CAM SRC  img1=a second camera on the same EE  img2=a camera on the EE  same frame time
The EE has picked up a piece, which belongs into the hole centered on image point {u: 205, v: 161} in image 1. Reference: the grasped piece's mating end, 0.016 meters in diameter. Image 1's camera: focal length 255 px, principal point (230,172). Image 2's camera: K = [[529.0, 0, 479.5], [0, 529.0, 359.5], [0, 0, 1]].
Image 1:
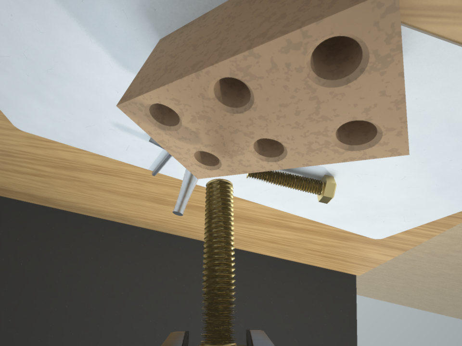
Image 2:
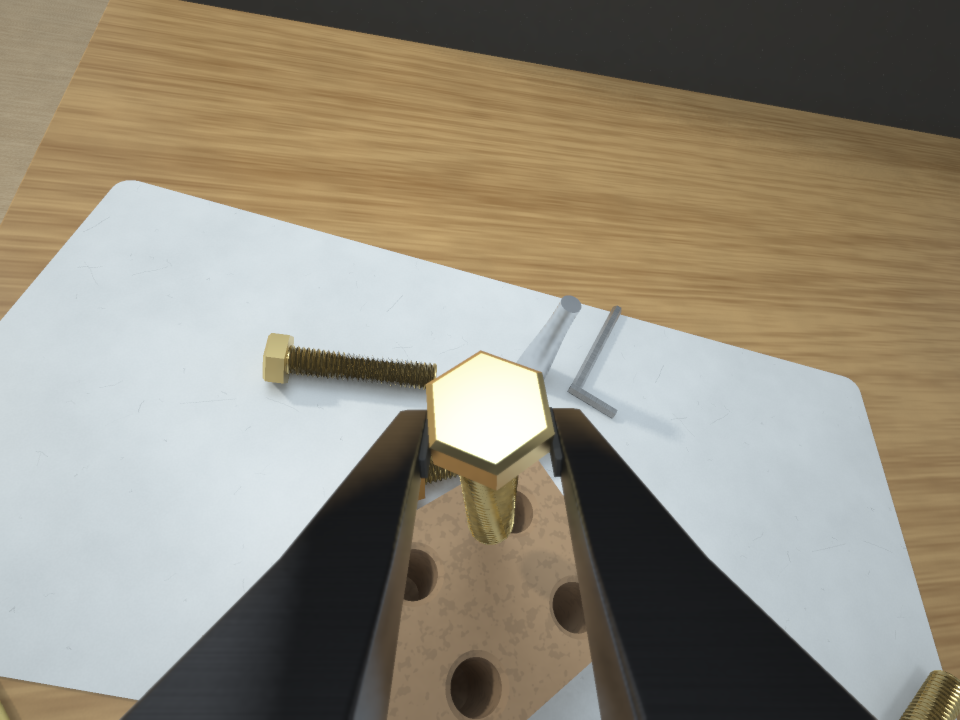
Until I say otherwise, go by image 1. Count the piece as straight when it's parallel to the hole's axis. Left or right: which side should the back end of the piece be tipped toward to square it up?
Left

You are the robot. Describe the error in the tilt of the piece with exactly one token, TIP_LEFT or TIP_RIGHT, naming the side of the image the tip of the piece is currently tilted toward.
TIP_LEFT

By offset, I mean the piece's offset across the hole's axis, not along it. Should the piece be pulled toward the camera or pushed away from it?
pushed

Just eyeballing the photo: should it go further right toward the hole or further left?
It should go further left.

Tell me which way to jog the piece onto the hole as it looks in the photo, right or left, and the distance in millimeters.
Left, 12 millimeters

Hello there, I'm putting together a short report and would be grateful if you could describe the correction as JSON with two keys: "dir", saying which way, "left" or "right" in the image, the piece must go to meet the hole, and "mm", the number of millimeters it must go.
{"dir": "left", "mm": 12}
